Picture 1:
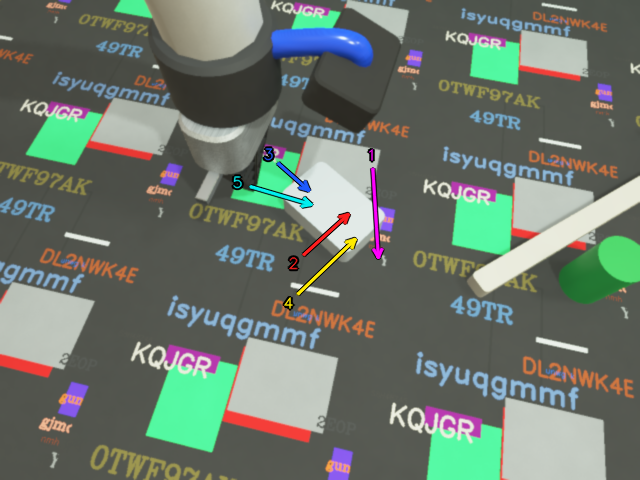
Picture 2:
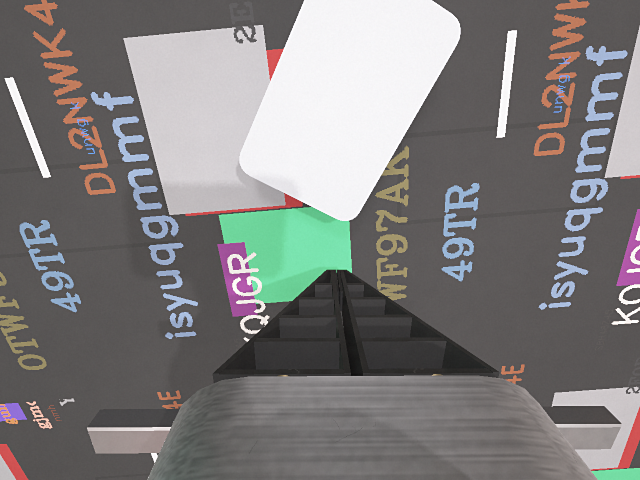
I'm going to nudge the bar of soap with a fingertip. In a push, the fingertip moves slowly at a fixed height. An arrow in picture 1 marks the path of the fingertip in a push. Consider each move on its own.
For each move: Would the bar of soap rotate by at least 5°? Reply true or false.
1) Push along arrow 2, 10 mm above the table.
true
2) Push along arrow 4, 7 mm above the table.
true
